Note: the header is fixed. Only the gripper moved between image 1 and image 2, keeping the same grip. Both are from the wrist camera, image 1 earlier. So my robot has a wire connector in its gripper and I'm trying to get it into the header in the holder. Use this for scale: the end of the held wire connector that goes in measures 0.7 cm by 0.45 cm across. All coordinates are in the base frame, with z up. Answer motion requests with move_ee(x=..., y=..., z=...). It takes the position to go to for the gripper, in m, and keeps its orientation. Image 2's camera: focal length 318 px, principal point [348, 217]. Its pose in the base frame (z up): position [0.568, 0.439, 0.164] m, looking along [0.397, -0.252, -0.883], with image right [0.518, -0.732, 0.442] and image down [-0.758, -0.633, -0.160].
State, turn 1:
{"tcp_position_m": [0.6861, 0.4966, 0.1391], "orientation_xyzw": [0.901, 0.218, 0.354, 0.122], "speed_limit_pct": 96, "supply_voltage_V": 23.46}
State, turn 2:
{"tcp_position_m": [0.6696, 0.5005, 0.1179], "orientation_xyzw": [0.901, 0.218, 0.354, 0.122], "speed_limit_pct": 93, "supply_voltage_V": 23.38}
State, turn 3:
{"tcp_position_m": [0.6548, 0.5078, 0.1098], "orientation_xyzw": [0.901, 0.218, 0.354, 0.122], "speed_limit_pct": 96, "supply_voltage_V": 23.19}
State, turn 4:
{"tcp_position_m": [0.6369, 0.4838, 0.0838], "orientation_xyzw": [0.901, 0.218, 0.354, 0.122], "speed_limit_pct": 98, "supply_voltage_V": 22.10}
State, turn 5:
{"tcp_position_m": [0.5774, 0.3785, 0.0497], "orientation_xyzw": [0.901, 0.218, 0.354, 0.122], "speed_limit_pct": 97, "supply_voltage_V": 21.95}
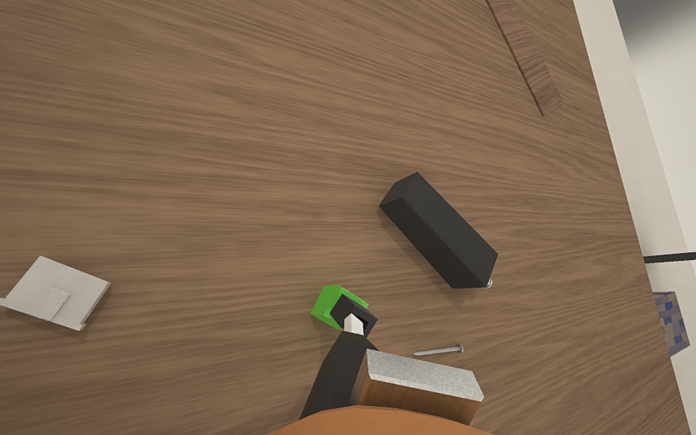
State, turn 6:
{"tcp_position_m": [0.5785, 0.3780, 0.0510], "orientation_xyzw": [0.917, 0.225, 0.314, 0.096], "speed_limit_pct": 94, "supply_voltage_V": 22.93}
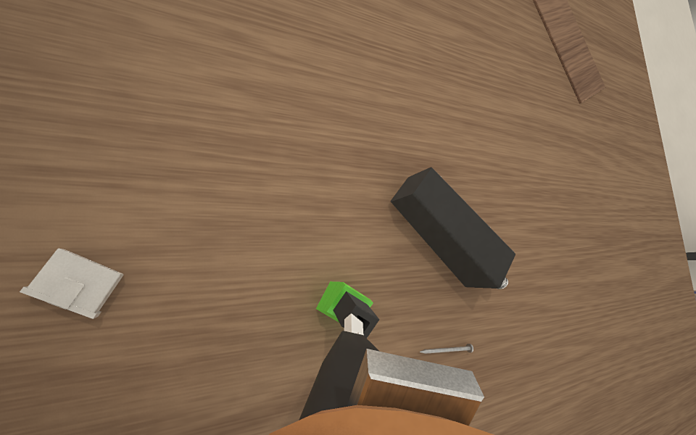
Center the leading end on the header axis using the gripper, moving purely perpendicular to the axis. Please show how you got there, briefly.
Now at [0.5785, 0.3780, 0.0510]
Move by [0.0004, -0.0061, -0.0001]
x: 0.5785 + 0.0004 = 0.5789
y: 0.3780 - 0.0061 = 0.3719
z: 0.0510 - 0.0001 = 0.0509
Answer: move_ee(x=0.5789, y=0.3719, z=0.0509)
